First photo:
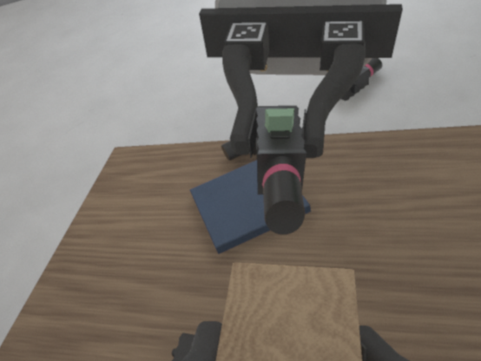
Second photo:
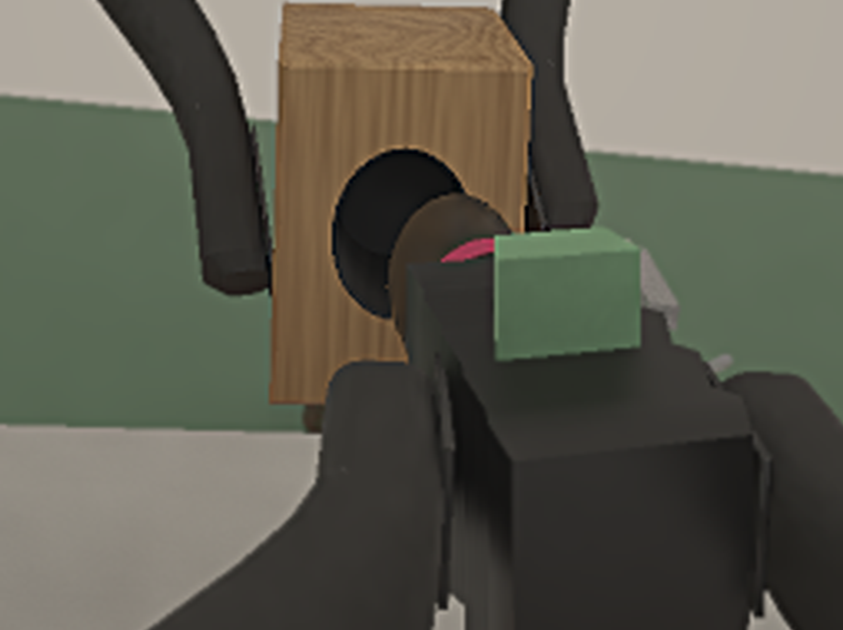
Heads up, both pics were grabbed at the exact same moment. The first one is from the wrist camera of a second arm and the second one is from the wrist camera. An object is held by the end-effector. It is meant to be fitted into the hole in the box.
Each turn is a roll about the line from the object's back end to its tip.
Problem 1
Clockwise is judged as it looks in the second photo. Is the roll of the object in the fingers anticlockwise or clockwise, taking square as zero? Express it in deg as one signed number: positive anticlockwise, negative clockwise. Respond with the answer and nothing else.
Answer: 3.1
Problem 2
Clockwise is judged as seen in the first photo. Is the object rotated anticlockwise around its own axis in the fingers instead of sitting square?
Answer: no
